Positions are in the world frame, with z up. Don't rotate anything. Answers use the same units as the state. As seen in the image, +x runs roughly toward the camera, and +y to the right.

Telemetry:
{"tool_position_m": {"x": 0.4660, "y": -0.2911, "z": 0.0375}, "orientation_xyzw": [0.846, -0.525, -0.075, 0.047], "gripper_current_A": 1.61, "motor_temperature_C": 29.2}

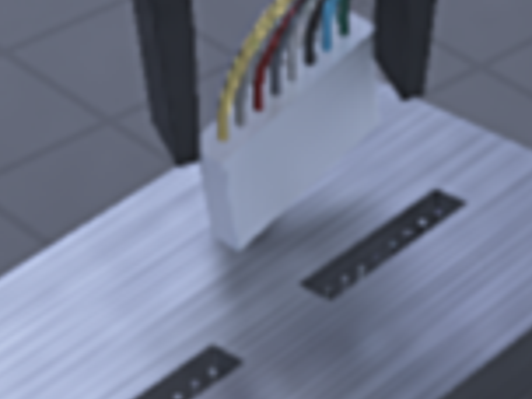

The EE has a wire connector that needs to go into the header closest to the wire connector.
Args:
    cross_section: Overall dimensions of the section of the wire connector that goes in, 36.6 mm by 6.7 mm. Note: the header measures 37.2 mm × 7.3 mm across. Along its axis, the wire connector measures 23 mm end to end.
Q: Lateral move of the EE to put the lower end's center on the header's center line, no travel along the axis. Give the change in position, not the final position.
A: {"x": 0.0113, "y": 0.0156, "z": 0.0000}
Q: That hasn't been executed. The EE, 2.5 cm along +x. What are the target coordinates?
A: {"x": 0.4910, "y": -0.2911, "z": 0.0375}
